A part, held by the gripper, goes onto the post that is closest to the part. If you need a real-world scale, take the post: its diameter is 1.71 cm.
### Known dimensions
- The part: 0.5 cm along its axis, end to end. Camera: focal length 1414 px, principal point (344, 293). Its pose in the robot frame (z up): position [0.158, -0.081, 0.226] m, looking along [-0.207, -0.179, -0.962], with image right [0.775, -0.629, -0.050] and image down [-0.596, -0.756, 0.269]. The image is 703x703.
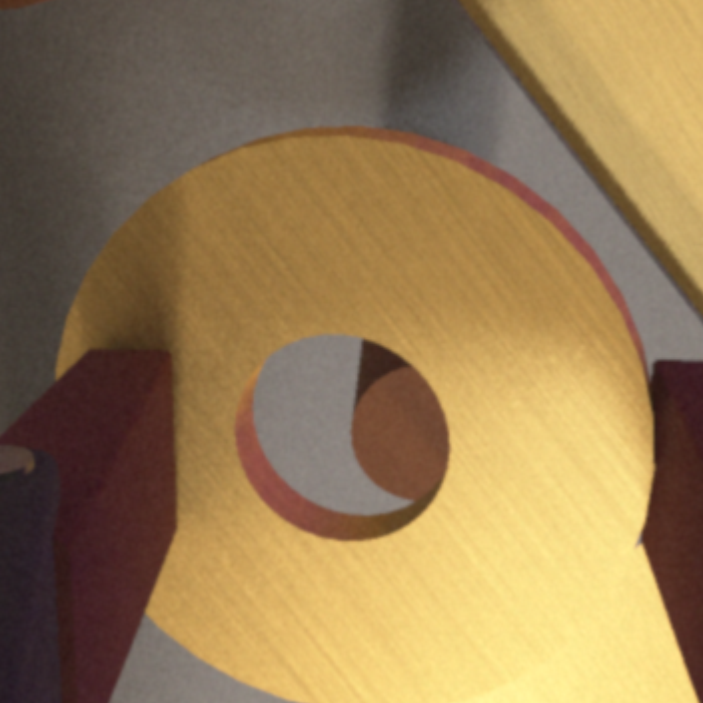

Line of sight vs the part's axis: 24°
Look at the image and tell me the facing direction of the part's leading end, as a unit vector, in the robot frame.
[0.13, -0.11, -0.99]
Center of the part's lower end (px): (354, 417)
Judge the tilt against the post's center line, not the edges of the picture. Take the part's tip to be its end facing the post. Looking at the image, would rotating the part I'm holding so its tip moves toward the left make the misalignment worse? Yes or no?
No
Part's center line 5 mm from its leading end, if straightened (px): (352, 439)
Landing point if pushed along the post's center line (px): (371, 281)
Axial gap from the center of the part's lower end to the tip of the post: 43.7 mm
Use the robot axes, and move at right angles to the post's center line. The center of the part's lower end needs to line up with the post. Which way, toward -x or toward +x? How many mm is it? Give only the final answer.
-x, 6.8 mm
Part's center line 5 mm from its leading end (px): (341, 438)
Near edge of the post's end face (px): (427, 365)
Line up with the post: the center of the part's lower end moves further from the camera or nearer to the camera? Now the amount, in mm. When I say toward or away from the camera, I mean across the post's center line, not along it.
Further, 18.2 mm
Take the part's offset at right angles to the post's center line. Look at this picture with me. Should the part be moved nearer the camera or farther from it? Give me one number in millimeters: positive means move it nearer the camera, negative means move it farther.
-18.2 mm
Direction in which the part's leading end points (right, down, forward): [0.22, -0.26, 0.94]
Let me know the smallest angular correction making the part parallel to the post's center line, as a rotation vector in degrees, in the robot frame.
[6, 8, 0]
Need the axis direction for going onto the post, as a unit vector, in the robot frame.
[0.00, 0.00, -1.00]
